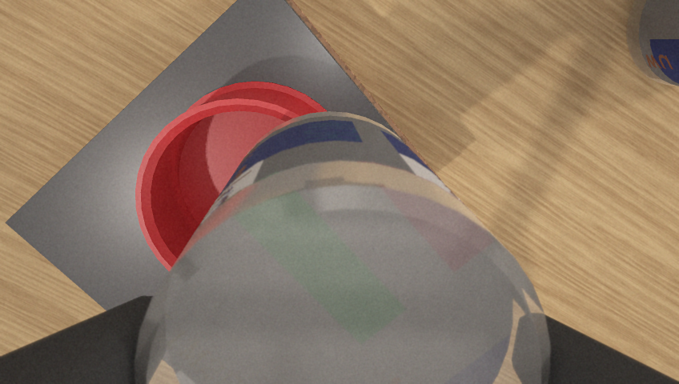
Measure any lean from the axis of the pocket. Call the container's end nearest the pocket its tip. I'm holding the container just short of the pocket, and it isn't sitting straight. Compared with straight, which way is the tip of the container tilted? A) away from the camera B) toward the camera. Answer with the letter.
A
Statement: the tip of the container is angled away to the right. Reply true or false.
false
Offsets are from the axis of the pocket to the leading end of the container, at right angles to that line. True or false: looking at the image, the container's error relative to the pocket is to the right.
True
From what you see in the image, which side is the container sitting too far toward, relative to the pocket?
The right
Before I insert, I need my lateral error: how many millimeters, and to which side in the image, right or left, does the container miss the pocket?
22.1 mm, right
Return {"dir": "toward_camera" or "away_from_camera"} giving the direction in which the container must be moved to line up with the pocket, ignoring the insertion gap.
{"dir": "away_from_camera"}
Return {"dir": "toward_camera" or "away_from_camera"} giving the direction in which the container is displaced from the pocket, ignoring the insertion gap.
{"dir": "toward_camera"}
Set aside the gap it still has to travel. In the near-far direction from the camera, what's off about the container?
It's too near the camera.
